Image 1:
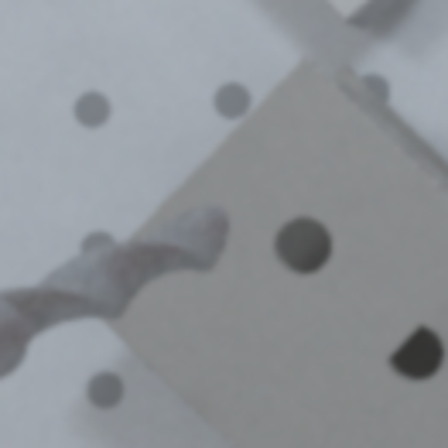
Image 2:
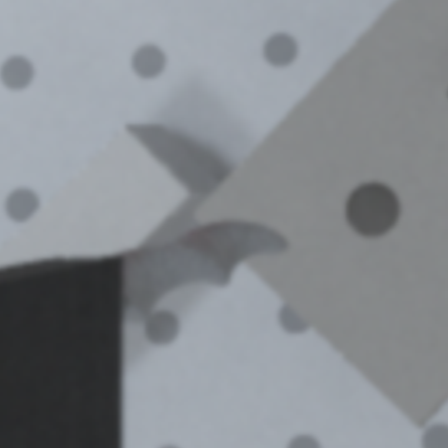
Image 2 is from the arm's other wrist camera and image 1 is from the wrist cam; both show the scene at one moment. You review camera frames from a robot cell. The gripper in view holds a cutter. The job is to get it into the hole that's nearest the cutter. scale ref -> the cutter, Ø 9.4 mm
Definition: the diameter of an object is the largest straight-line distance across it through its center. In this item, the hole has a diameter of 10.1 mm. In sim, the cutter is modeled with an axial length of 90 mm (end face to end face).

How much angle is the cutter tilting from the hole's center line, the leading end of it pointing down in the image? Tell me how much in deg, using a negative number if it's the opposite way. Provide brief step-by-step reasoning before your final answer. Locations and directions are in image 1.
Leading end at [213, 235]
30 mm back along its center line: [96, 287]
If it were straight, that would be at [109, 253]
The difference has a component of 30.8 px down in the image
At about 8.07 px/mm, that's 30.8 / 8.07 = 3.8 mm
Its rear end leans asin(3.8 / 30) = 7° that way, so its leading end points up in the image
Final answer: -7
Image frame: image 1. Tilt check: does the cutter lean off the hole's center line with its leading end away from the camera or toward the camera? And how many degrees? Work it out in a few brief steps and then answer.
Leading end at [213, 235]
30 mm back along its center line: [96, 287]
If it were straight, that would be at [109, 253]
The difference has a component of 20.7 px away from the camera
At about 8.16 px/mm, that's 20.7 / 8.16 = 2.5 mm
Its rear end leans asin(2.5 / 30) = 5° that way, so its leading end points toward the camera
Final answer: toward, 5 degrees
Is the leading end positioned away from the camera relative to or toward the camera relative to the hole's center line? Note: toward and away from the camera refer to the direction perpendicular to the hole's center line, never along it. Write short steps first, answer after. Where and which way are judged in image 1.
Image 1: leading end at [213, 235], hole at [303, 246]
Image 2: leading end at [257, 239], hole at [372, 209]
Let g be the gap along the axis, d the offset away from image 1's camera, and s the offset downward in image 1
s ≈ -4.6 mm
In image 1 it looks 11.9 mm out along the axis: 0.34 g + 0.94 d + 0.03 s = 11.9
In image 2 it looks 16.8 mm out along the axis: 0.4 g - 0.06 d - 0.91 s = 16.8
Solving: g = 31.7 mm, d = 1.3 mm
Final answer: away
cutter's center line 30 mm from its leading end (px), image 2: [166, 274]
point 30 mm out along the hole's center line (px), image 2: [289, 223]
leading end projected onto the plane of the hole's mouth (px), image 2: [349, 222]
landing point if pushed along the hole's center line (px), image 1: [290, 222]
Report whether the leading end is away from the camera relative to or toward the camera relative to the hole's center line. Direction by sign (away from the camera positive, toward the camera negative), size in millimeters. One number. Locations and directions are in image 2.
4.5
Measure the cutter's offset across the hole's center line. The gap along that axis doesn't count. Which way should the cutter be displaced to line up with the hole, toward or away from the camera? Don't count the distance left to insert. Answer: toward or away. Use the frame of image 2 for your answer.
toward
